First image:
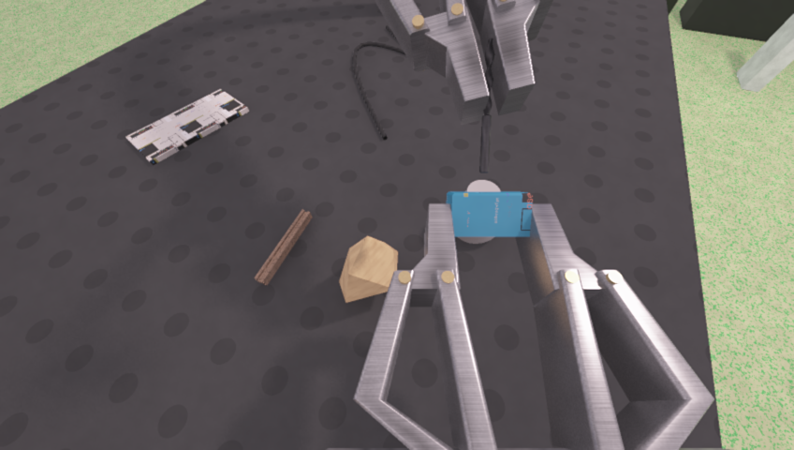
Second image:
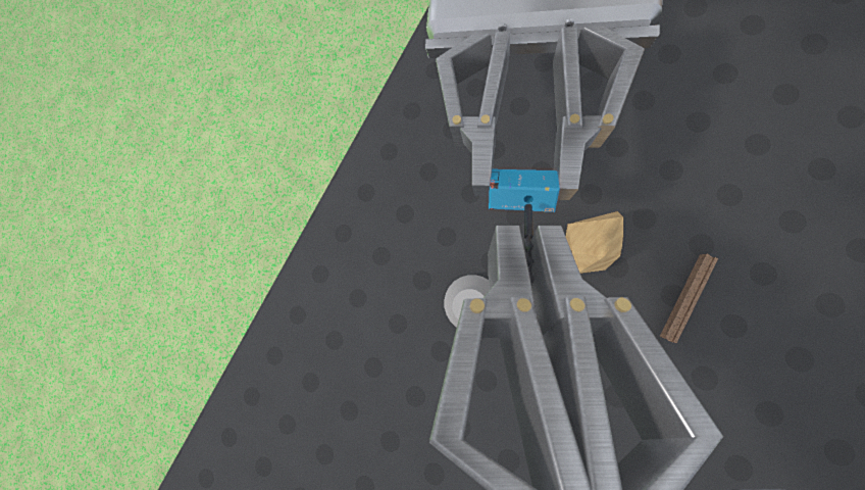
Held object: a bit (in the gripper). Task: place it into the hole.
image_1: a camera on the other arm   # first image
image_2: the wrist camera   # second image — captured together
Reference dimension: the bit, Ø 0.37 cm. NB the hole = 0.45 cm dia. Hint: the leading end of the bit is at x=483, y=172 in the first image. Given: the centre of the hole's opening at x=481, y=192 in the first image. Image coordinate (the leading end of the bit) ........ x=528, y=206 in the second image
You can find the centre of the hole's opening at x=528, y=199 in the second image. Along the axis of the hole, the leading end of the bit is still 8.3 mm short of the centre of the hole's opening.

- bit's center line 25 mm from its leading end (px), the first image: x=486, y=110
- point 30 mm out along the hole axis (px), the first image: x=484, y=119
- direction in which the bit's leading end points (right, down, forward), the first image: [0.00, 0.99, 0.17]
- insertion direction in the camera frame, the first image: [0.00, 0.99, 0.16]
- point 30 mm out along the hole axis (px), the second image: x=529, y=238
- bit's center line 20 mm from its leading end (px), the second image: x=528, y=232
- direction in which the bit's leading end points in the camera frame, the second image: [0.21, -0.66, 0.73]
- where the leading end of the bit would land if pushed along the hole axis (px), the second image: x=528, y=196
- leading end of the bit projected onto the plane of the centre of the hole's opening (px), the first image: x=482, y=192

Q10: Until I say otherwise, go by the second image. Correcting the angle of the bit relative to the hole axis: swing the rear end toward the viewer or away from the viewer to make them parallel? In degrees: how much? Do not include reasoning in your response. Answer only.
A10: 0 deg

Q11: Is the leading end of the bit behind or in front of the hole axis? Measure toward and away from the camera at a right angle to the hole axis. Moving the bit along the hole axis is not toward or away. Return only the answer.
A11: in front

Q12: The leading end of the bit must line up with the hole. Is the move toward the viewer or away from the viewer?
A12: away

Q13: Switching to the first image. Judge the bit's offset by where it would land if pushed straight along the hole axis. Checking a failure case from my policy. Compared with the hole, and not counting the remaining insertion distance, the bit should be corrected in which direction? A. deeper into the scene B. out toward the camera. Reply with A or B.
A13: A

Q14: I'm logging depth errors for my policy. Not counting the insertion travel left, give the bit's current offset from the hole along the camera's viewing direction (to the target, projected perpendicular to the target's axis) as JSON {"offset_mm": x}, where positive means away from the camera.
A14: {"offset_mm": -1.3}
